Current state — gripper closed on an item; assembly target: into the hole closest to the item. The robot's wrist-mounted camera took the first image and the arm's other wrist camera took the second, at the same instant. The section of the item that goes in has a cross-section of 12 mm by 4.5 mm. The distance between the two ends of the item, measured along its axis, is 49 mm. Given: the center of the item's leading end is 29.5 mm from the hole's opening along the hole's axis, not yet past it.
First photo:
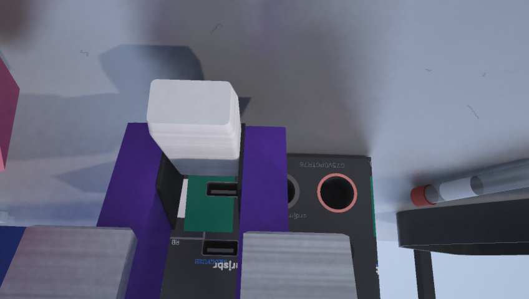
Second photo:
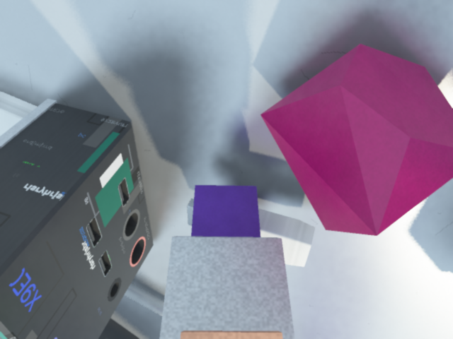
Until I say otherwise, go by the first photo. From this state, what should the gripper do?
It's lined up and straight, so guide it straight in.
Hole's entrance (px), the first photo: x=223, y=189
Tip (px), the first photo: x=215, y=169
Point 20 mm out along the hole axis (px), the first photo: x=218, y=176
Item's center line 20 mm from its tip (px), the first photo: x=207, y=149
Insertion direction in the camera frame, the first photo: [-0.01, 0.30, 0.95]
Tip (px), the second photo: x=189, y=211
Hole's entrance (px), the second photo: x=124, y=192
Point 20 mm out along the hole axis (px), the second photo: x=167, y=205
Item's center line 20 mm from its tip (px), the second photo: x=237, y=225
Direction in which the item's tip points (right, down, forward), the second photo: [-0.95, -0.25, 0.21]
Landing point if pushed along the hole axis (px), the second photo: x=123, y=192
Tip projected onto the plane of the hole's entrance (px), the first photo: x=223, y=189
